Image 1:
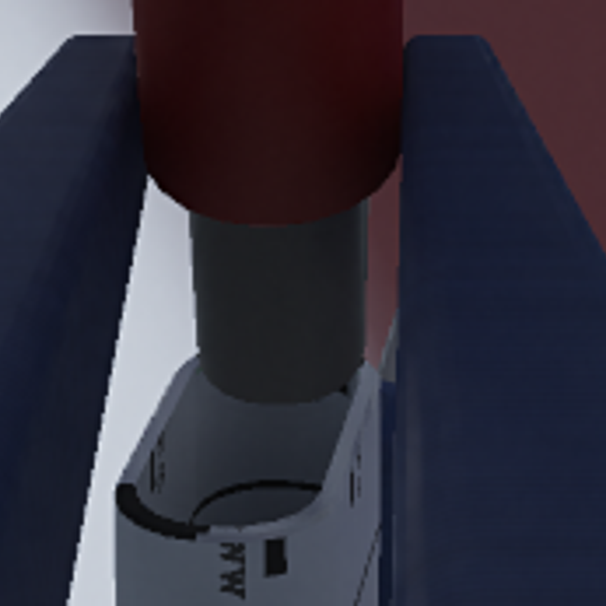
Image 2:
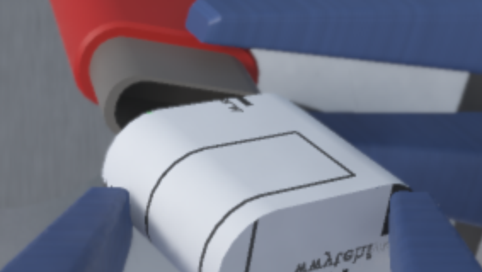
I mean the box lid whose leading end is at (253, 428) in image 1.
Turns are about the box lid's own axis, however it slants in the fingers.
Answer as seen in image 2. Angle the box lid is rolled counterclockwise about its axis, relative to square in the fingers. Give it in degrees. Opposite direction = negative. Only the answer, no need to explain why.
-12

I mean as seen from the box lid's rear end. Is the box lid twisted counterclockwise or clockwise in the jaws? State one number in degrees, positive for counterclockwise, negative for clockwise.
-12

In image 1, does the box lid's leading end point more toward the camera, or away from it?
Toward
